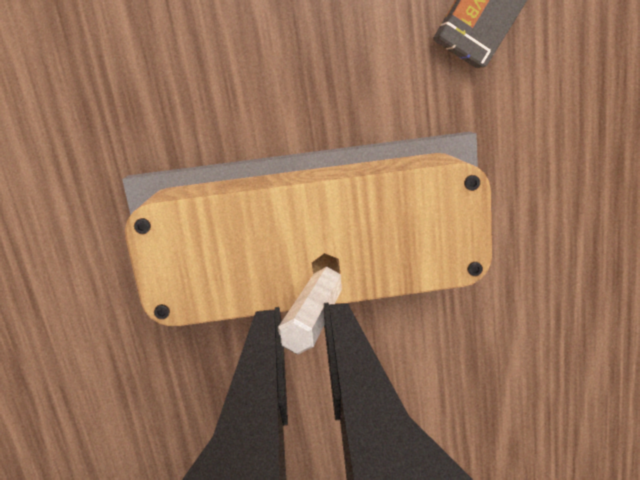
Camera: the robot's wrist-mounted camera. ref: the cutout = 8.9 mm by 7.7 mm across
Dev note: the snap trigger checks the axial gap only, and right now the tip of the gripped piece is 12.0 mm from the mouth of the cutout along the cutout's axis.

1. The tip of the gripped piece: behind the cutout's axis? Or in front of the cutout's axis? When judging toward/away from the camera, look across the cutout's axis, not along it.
In front

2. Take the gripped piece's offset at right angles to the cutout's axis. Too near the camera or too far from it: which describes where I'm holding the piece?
Too near the camera.

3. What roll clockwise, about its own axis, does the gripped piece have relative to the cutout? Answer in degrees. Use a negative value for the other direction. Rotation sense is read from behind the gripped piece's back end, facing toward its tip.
3

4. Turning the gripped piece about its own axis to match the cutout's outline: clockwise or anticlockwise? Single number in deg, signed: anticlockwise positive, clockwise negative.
3

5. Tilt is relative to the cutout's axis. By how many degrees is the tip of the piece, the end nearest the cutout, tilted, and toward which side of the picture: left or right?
17° to the right

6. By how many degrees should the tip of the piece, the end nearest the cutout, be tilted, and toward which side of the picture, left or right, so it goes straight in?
17° to the left

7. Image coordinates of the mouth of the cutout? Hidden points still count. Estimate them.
[326, 267]

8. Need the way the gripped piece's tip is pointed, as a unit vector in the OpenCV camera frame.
[0.23, -0.30, 0.92]

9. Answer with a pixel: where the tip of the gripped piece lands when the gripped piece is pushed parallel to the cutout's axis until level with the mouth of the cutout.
[324, 265]
